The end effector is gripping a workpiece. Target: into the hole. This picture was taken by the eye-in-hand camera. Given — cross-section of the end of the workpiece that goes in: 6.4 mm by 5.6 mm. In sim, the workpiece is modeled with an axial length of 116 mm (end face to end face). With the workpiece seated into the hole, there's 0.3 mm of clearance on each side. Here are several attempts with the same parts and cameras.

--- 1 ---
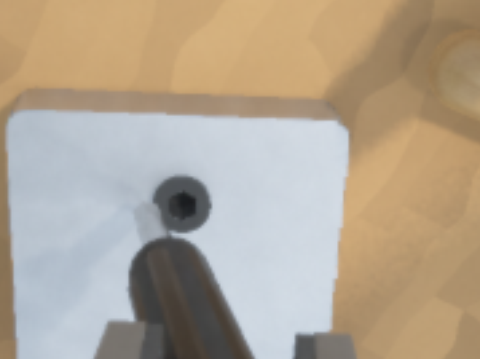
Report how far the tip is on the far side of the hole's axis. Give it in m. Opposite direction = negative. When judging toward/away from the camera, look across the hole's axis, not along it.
-0.0005
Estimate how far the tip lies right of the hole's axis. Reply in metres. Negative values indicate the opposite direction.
-0.0080
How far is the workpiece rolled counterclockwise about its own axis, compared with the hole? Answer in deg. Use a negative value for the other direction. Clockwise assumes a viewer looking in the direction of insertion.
19

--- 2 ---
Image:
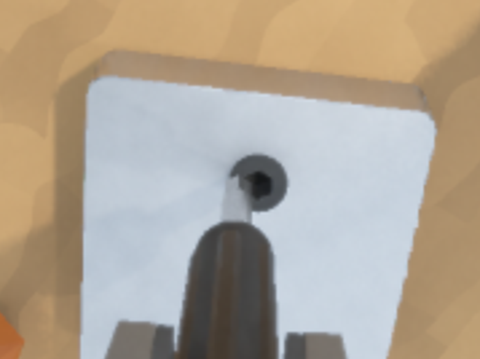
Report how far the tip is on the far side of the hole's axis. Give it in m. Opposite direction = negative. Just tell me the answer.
0.0000
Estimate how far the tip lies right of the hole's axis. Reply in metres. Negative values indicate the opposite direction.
-0.0044
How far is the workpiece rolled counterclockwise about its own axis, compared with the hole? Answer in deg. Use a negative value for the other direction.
3

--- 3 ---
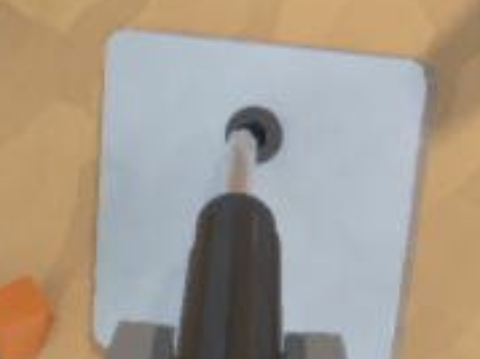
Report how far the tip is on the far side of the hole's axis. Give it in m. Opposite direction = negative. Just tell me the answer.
-0.0015
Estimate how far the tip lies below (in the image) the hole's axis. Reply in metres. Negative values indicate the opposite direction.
0.0006
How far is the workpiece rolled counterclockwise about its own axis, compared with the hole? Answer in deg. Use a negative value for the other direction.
-21

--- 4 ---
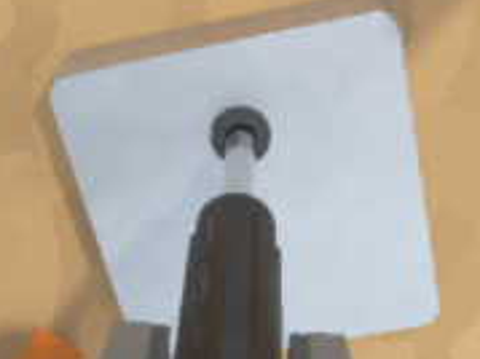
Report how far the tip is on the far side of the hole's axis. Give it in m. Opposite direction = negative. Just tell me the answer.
-0.0001
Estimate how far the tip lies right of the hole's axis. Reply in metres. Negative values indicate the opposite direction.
0.0002
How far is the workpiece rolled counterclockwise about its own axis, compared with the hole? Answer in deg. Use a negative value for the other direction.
0

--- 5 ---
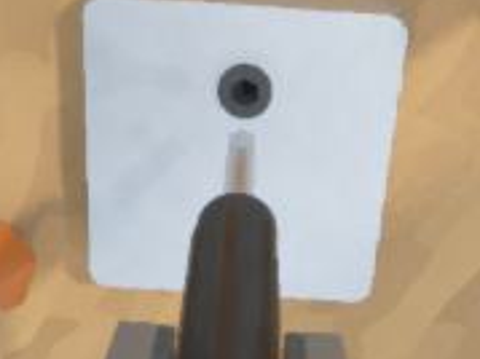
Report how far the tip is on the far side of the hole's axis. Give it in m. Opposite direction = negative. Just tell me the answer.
0.0000
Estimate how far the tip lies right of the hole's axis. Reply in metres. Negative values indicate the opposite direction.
0.0000
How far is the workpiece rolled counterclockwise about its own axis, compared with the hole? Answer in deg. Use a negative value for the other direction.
0

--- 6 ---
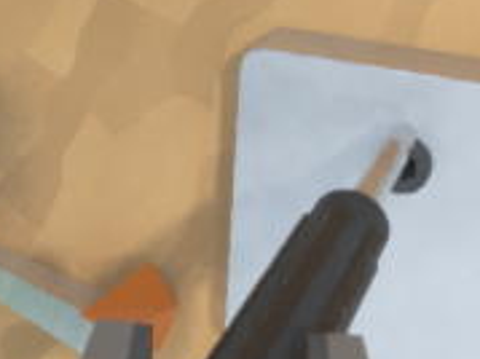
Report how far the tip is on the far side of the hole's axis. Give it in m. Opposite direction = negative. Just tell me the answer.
-0.0098
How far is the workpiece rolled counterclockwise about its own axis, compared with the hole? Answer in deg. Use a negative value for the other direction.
-7

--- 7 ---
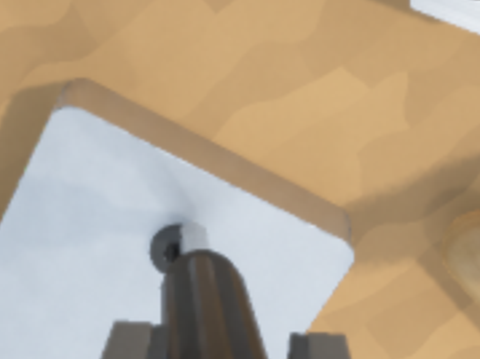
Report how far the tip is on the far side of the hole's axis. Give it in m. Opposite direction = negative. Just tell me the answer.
-0.0076
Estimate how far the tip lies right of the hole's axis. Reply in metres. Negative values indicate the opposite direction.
0.0027

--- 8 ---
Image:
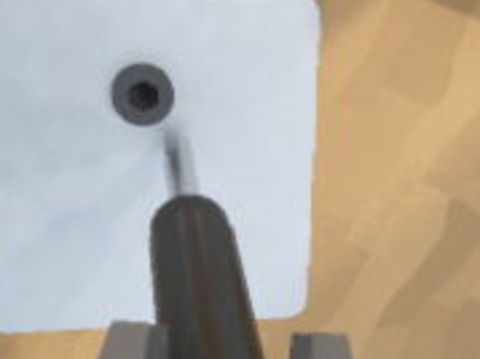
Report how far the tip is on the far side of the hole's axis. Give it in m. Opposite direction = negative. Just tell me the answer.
0.0114
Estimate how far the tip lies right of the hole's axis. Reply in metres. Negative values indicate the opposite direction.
0.0056
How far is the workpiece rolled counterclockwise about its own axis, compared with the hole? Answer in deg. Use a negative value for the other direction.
-3
